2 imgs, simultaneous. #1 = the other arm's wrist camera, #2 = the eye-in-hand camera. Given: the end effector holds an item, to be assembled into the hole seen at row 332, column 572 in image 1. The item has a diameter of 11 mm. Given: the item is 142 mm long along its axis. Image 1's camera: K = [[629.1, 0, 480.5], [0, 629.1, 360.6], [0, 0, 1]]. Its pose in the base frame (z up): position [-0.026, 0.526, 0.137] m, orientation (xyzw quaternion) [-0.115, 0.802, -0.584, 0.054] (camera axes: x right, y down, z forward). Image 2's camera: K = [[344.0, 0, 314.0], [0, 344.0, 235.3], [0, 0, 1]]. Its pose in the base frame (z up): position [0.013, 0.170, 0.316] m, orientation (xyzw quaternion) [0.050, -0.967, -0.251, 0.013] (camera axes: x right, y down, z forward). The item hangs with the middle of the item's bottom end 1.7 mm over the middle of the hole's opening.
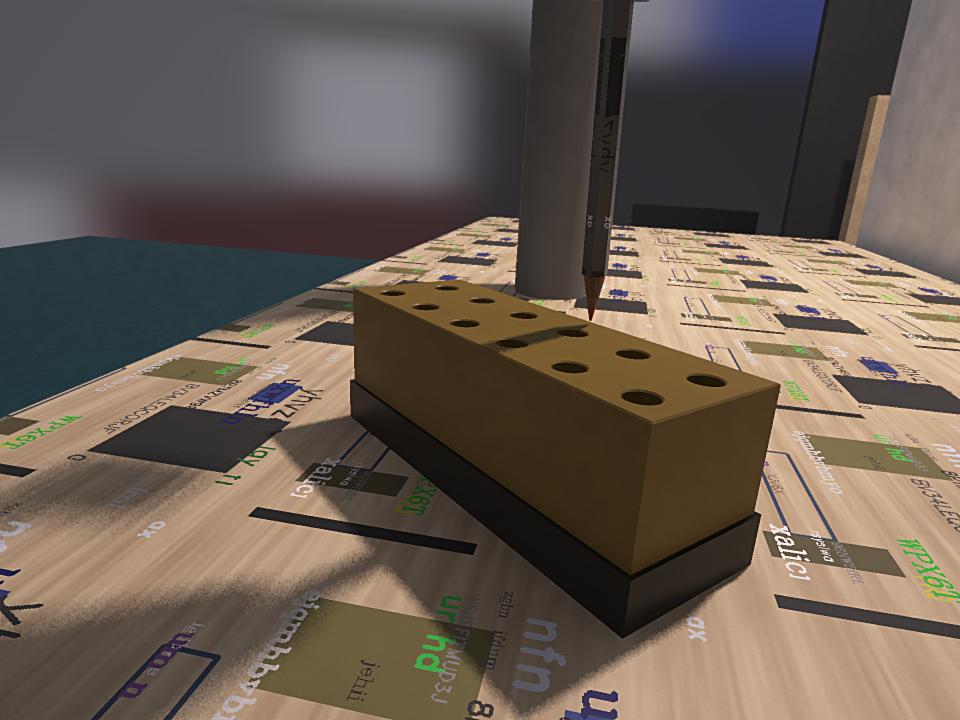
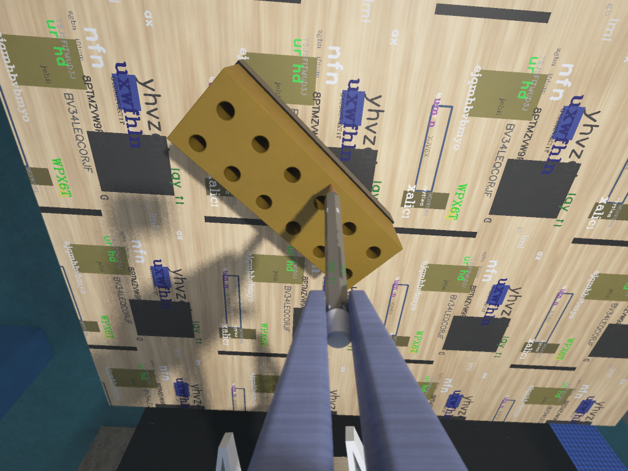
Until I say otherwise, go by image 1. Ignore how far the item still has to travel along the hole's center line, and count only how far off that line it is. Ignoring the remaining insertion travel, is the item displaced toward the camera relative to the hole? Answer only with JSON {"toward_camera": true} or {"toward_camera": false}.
{"toward_camera": false}

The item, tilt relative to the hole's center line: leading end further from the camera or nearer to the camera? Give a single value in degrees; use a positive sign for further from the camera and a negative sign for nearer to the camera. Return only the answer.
6

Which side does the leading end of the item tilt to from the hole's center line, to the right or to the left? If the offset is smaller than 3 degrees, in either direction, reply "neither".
neither
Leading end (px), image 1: [590, 320]
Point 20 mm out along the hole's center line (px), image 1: [577, 284]
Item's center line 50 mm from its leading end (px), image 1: [600, 201]
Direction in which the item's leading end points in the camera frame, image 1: [-0.01, 0.91, 0.41]
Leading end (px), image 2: [331, 184]
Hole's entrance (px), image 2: [321, 203]
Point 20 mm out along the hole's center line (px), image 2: [322, 214]
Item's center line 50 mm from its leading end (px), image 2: [333, 221]
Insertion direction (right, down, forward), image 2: [0.00, -0.49, 0.87]
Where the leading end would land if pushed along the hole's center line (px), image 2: [331, 183]
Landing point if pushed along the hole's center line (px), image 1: [590, 324]

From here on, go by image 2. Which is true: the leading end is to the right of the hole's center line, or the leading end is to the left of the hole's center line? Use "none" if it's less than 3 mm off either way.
Right

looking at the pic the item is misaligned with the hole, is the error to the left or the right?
to the right

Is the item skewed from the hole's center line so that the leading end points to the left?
No

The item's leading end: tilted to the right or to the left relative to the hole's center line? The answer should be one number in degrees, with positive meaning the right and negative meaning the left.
2
